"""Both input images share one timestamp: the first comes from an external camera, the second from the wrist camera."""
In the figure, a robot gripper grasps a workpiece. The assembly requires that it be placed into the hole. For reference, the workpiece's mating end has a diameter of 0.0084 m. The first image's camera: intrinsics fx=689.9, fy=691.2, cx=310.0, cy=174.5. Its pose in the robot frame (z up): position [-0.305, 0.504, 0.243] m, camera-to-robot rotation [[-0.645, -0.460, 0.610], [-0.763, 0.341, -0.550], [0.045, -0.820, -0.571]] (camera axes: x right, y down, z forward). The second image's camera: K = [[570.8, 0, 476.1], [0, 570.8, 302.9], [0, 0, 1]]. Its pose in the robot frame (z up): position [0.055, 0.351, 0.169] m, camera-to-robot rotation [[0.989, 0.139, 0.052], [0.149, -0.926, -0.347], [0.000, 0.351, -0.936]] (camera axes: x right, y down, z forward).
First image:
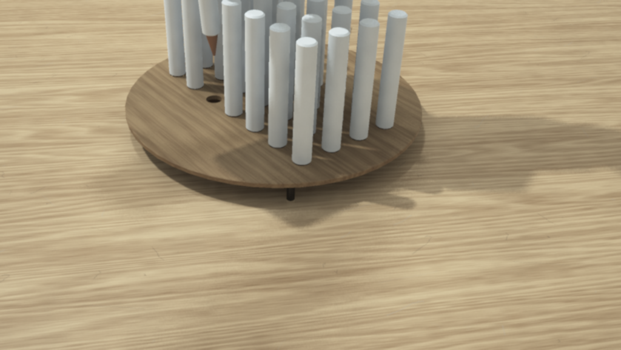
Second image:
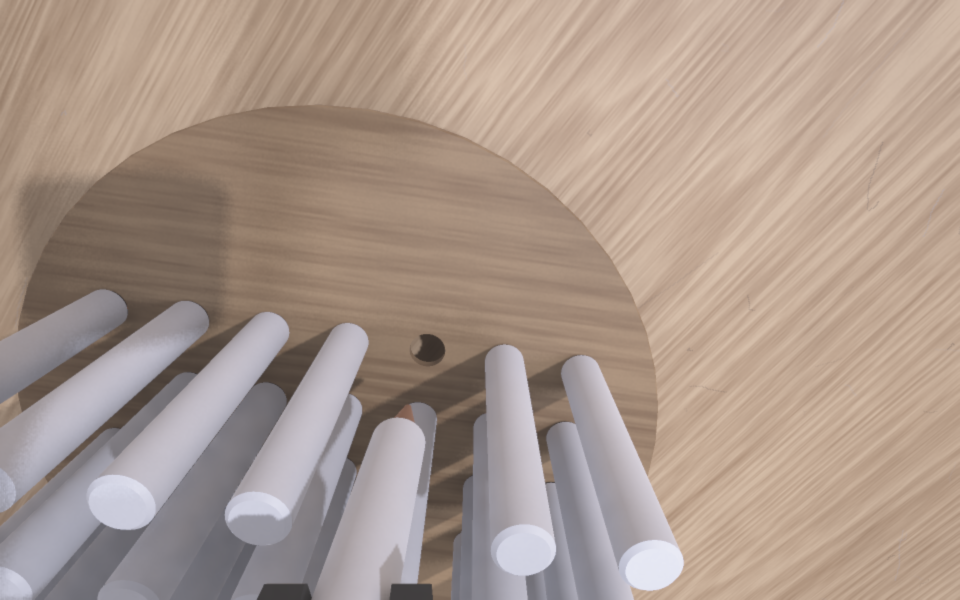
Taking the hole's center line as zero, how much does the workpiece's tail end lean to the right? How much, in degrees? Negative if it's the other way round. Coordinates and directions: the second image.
-1

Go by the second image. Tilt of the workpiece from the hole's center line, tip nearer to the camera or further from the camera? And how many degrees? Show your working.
Tip at (408, 407)
50 mm back along its center line: (371, 540)
If it were straight, that would be at (374, 563)
The difference has a component of 21.7 px nearer to the camera
At about 4.71 px/mm, that's 21.7 / 4.71 = 4.6 mm
Its tail end leans asin(4.6 / 50) = 5° that way, so its tip points further from the camera
Final answer: 5 degrees further
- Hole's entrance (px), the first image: (214, 99)
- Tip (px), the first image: (214, 55)
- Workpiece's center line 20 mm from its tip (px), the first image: (211, 27)
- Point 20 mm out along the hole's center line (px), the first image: (213, 72)
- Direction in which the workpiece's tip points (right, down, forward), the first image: [0.02, 0.78, 0.63]
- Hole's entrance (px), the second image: (427, 350)
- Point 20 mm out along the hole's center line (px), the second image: (421, 381)
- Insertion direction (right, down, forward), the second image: [0.00, -0.35, 0.94]
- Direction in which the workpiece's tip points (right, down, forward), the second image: [0.00, -0.26, 0.97]
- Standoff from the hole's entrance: 33.6 mm
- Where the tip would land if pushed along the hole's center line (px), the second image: (420, 349)
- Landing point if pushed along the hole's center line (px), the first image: (215, 100)

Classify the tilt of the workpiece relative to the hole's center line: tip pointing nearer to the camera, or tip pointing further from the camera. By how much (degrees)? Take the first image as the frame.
4 degrees further

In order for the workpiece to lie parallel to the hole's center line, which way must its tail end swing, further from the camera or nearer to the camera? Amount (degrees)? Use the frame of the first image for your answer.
4 degrees further
